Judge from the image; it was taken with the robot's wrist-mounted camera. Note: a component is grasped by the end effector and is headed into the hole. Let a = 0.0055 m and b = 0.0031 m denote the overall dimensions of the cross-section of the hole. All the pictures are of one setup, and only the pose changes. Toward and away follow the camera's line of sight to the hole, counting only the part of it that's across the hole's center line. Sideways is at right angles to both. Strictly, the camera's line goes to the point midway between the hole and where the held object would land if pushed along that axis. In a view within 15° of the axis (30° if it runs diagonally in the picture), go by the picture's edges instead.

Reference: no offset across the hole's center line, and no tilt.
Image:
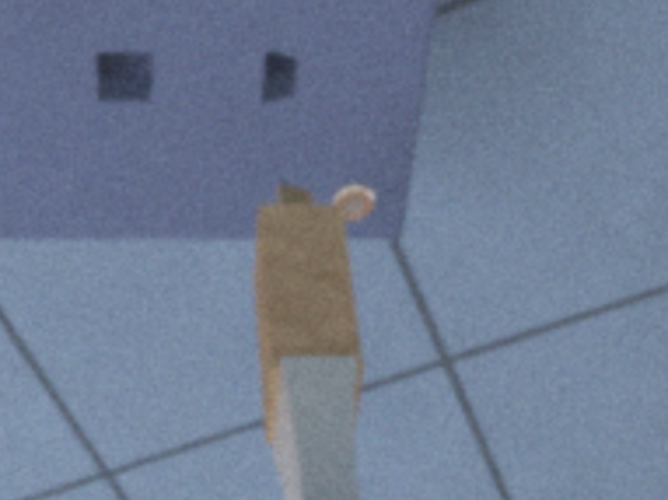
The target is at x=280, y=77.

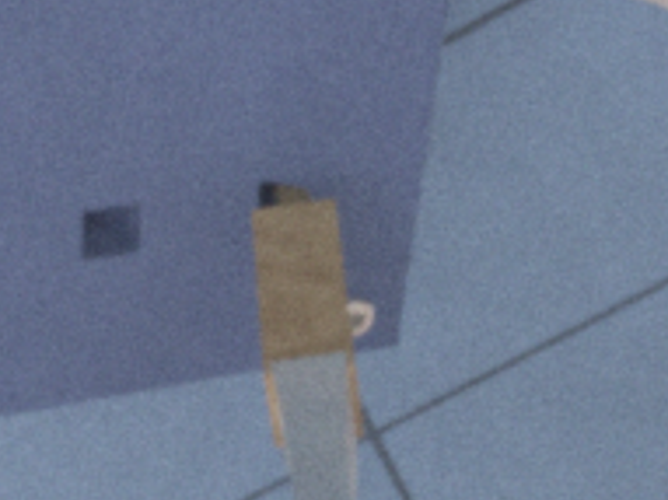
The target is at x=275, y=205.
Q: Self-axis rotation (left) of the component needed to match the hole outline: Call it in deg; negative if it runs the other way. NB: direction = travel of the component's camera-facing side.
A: -10
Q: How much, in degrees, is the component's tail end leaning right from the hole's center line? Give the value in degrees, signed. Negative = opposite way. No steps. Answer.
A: -13

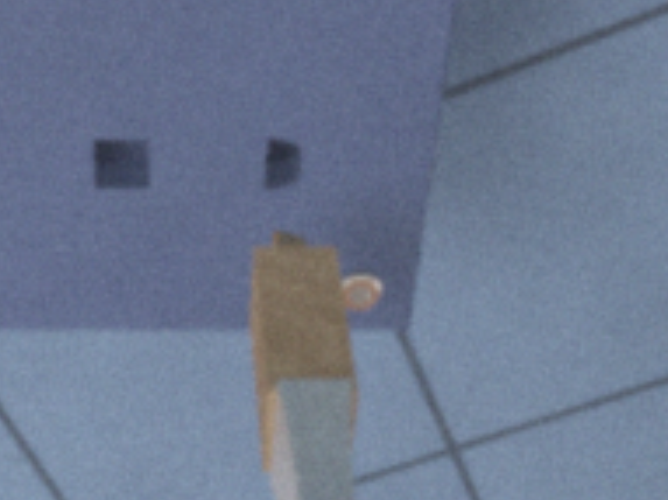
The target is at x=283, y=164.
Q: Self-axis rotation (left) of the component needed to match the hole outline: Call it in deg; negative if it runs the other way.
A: 0
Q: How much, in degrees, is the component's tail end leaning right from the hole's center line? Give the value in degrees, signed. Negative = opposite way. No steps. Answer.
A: +1

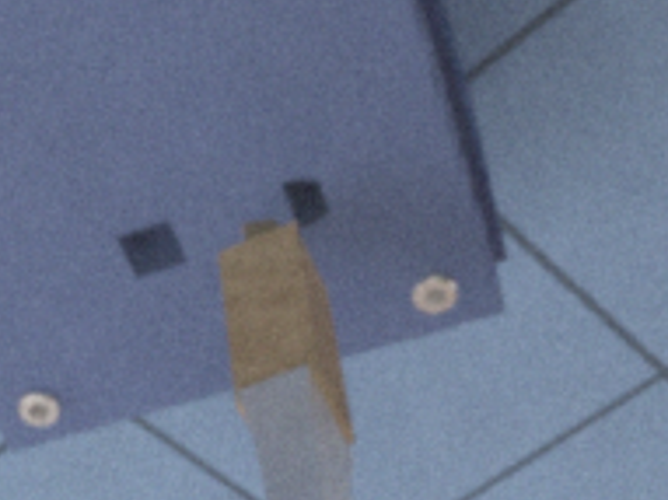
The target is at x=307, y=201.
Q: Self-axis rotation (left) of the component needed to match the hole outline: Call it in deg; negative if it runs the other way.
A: -4
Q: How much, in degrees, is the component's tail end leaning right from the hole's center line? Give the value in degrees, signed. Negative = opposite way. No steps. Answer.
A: +2

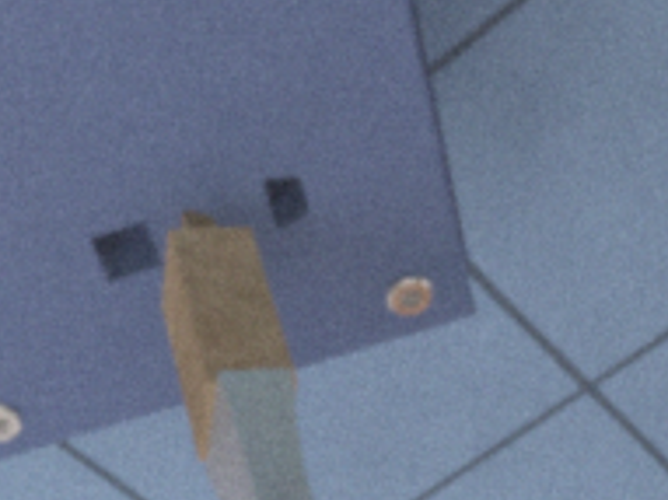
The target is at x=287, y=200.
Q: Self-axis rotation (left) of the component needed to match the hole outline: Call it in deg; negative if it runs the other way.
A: +21
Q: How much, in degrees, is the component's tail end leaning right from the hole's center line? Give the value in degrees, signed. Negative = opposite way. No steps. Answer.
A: +2
